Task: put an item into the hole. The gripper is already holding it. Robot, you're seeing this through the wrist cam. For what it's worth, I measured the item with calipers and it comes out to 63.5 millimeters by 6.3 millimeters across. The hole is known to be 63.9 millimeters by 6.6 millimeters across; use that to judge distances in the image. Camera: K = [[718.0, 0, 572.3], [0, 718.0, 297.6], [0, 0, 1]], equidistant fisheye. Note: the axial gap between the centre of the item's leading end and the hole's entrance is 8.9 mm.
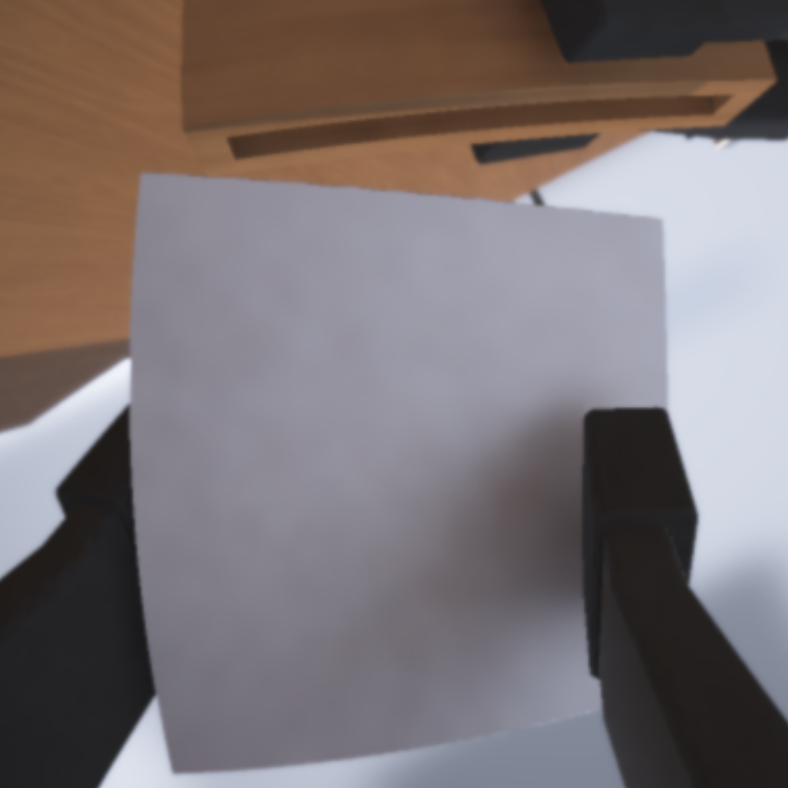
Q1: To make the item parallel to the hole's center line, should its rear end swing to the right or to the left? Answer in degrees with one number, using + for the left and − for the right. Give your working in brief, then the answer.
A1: Leading end at [421, 199]
50 mm back along its center line: [428, 630]
If it were straight, that would be at [507, 631]
The difference has a component of 79.4 px to the left
At about 8.69 px/mm, that's 79.4 / 8.69 = 9.1 mm
Its rear end leans asin(9.1 / 50) = 10° that way, so its leading end points to the right
So: -10

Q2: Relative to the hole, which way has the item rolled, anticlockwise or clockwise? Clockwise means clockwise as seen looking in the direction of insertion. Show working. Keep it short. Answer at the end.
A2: Across its leading end, its midline runs from [143, 179] to [649, 222]
Matched to the hole, that would run from [153, 193] to [673, 213]
So it's rolled about 11° clockwise
So: clockwise

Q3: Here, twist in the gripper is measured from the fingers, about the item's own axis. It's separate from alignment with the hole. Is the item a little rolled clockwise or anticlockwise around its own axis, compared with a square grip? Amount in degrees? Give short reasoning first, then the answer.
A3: Across its leading end, its midline runs from [143, 179] to [649, 222]
Square in the fingers, that would run from [177, 209] to [695, 197]
So it's rolled about 27° clockwise
So: clockwise, 27 degrees

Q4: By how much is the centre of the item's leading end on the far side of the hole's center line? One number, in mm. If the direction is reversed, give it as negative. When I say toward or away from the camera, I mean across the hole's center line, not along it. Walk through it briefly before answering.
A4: Leading end at [421, 199], hole at [497, 118]
Gap along the axis ≈ 8.9 mm
Pushed straight in, it lands at [410, 129]
Its miss has a component of 3.6 px nearer to the camera
Scale that way ≈ 3.31 px/mm
Offset = 3.6 / 3.31 = 1.1 mm
So: -1.1

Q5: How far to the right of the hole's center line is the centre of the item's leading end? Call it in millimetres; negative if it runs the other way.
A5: -10.4

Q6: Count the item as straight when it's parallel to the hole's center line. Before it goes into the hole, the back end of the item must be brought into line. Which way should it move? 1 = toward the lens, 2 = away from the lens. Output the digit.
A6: 1

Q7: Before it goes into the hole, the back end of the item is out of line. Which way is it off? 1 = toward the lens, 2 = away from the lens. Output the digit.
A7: 2
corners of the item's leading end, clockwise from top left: [141, 171], [663, 218], [636, 226], [145, 186]
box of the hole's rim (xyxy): [226, 94, 735, 160]
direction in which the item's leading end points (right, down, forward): [-0.02, -0.99, 0.10]
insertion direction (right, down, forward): [-0.20, -0.97, 0.14]
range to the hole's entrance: 8.8 cm
